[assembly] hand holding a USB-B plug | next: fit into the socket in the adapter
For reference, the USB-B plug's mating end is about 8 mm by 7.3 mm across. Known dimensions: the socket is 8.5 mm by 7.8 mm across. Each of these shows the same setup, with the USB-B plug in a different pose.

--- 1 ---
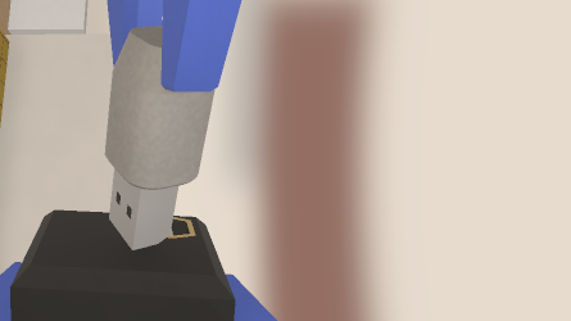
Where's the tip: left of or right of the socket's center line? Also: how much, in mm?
4 mm left
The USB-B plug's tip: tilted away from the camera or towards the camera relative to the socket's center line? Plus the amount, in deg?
16 degrees away
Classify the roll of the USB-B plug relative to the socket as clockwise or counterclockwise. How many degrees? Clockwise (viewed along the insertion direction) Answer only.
29 degrees counterclockwise
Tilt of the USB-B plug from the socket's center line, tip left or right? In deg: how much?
5 degrees left
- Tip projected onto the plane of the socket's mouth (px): (139, 251)

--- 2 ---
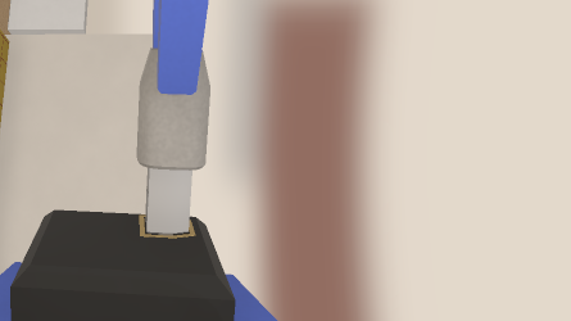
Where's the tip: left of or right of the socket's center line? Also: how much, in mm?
0 mm
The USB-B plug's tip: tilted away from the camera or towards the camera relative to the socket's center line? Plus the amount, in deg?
0 degrees
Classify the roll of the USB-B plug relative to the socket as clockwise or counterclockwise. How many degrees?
0 degrees
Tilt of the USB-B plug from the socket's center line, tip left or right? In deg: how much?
0 degrees
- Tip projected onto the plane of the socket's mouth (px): (166, 226)

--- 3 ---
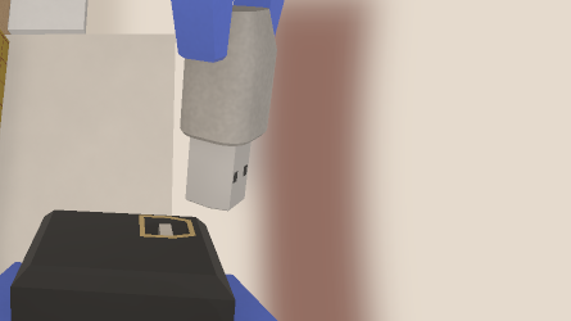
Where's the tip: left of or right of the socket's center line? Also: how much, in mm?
8 mm right
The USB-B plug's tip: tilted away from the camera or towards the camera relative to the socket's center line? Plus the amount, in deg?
8 degrees away
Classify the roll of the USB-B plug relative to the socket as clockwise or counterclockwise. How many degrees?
37 degrees clockwise
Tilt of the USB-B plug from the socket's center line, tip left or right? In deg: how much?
1 degree left
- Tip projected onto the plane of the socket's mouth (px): (213, 237)

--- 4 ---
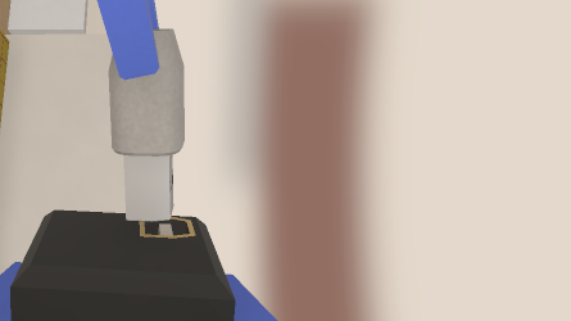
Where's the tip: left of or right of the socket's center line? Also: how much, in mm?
3 mm left
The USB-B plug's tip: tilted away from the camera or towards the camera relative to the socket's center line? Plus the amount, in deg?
2 degrees away
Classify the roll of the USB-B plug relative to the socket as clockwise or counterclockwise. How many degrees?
10 degrees clockwise
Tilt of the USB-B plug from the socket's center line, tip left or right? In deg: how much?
4 degrees right
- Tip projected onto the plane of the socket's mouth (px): (150, 230)
